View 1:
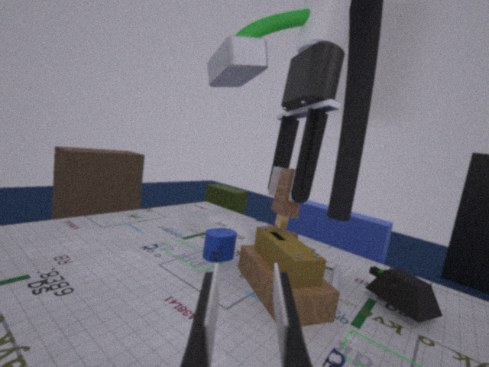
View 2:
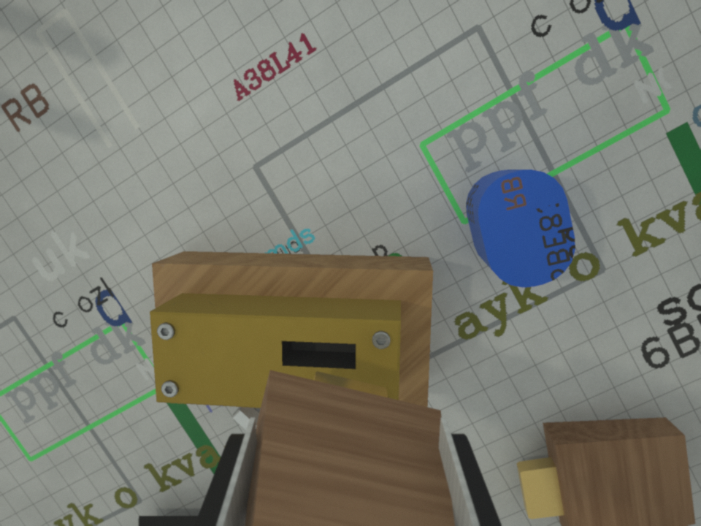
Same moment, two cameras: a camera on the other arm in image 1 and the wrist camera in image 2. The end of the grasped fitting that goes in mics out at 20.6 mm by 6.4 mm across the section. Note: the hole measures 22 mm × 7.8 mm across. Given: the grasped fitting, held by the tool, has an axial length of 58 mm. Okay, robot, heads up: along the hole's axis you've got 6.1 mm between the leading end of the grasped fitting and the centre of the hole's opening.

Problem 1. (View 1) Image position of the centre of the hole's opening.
x=277, y=235

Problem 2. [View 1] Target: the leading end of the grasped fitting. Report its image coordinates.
x=280, y=226

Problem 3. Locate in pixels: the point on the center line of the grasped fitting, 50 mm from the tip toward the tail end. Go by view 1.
x=290, y=177

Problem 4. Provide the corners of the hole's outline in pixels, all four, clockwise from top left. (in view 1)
x=268, y=231, x=275, y=231, x=286, y=240, x=279, y=240

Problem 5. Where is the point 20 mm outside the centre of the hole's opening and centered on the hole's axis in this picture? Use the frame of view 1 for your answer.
x=280, y=215

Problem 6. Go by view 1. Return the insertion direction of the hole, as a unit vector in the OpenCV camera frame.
[-0.14, 0.98, 0.14]

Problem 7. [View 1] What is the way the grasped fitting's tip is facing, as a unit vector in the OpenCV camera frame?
[-0.21, 0.98, 0.00]

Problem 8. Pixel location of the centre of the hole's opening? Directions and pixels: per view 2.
x=318, y=355

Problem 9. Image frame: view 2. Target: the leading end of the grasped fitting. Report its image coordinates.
x=348, y=388

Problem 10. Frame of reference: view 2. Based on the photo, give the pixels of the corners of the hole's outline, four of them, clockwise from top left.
x=281, y=340, x=356, y=343, x=355, y=369, x=282, y=365

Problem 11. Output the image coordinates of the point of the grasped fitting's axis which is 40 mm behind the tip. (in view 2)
x=348, y=494

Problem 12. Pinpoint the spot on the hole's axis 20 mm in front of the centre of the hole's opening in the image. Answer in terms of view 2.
x=305, y=384

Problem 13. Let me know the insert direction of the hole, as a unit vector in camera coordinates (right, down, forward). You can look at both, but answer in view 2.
[0.10, -0.19, 0.98]

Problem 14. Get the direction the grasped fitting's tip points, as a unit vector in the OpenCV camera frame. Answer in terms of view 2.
[0.00, -0.31, 0.95]

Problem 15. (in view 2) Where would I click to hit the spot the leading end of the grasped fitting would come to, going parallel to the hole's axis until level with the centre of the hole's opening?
x=350, y=379

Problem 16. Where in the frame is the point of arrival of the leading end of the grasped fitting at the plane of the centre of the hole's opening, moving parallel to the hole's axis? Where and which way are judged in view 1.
x=279, y=232

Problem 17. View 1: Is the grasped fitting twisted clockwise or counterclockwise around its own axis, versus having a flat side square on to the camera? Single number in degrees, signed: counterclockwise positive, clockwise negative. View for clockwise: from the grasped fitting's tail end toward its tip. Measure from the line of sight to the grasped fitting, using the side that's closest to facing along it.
16

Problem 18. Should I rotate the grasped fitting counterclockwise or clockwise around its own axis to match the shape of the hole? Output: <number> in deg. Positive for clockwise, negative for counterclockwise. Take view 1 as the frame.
-15

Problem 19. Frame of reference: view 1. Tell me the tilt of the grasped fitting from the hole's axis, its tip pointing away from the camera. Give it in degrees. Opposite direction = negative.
-9

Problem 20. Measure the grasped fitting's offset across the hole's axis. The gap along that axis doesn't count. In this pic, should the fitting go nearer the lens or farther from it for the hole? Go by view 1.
Nearer

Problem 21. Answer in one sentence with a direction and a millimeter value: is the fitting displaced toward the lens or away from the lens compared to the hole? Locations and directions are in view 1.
It is displaced 11.8 mm away from the lens.

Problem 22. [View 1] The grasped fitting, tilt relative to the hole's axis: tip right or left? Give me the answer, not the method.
left

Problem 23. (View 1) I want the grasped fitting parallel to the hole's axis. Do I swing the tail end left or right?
left

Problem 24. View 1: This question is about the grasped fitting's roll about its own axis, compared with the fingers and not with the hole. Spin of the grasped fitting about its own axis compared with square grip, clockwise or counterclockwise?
clockwise
